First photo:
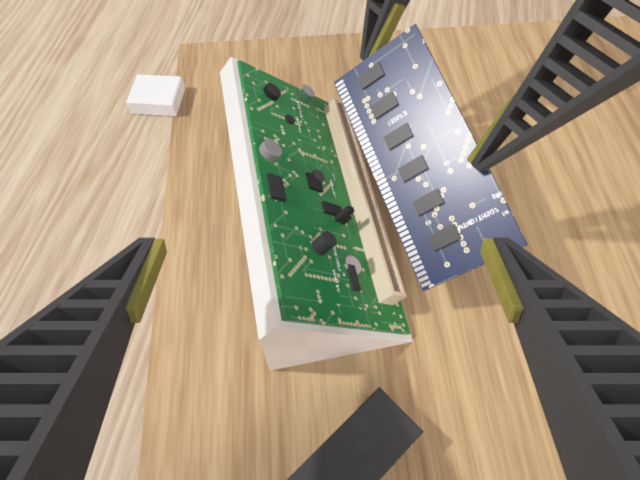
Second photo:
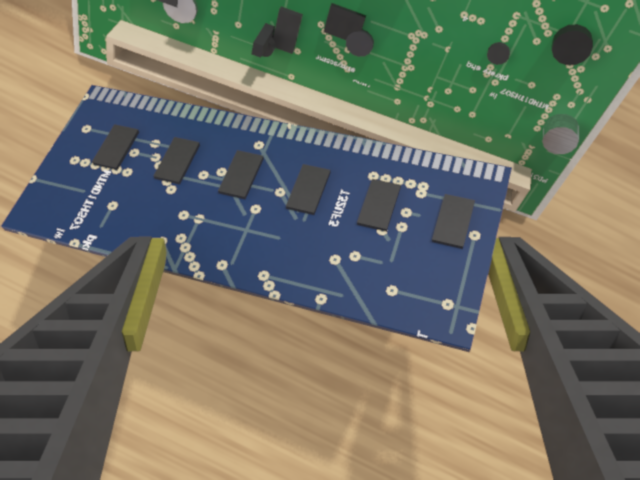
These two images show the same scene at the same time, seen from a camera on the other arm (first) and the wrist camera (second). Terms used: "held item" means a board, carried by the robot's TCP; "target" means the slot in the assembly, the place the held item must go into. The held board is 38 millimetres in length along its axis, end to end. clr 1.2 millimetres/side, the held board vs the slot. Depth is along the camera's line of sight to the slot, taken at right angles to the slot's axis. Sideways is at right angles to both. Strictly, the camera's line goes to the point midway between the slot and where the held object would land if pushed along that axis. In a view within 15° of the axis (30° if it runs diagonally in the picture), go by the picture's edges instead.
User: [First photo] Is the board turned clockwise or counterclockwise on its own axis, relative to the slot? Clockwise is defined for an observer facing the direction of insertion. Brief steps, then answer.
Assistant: Across its leading end, its midline runs from (336, 87) to (420, 285)
Matched to the slot, that would run from (350, 99) to (407, 281)
So it's rolled about 15° counterclockwise
Answer: Counterclockwise
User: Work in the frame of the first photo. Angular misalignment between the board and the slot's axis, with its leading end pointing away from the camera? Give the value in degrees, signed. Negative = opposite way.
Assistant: -10
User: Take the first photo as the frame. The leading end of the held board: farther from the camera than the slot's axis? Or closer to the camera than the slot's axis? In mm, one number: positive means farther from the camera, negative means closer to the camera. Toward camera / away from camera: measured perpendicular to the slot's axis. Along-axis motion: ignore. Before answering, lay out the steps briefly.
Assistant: The first photo: leading end at (375, 180), slot at (366, 186)
The second photo: leading end at (286, 124), slot at (314, 125)
Let g be the gap along the axis, d the offset away from the first photo's camera, and s the offset downward in the first photo
s ≈ 0.4 mm
In the first photo it looks 4.4 mm out along the axis: 0.87 g + 0.49 d = 4.4
In the second photo it looks -5.3 mm across the axis (right is positive): 0.72 d - 0.69 s = -5.3
Solving: g = 9.0 mm, d = -7.0 mm
Answer: -7.0
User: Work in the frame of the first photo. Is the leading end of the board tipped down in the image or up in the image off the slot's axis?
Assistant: Up
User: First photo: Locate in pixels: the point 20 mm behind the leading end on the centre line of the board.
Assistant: (421, 153)
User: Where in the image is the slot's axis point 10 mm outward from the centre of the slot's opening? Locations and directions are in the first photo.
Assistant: (383, 172)
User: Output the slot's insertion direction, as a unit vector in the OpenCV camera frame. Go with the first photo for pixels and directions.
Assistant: [-0.62, 0.50, 0.60]
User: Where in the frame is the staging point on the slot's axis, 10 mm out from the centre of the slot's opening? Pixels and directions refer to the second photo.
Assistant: (302, 153)
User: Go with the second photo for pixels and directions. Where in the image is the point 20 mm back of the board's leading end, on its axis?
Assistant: (252, 202)
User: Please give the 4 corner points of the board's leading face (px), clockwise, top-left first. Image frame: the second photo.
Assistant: (101, 85), (500, 164), (499, 169), (103, 90)
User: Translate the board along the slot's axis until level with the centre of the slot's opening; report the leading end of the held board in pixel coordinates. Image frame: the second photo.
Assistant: (298, 100)
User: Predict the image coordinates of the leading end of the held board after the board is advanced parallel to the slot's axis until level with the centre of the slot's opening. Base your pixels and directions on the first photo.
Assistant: (360, 193)
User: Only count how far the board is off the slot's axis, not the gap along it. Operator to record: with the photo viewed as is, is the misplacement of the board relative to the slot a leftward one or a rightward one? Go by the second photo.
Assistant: Leftward
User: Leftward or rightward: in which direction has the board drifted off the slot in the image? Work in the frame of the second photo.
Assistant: Leftward
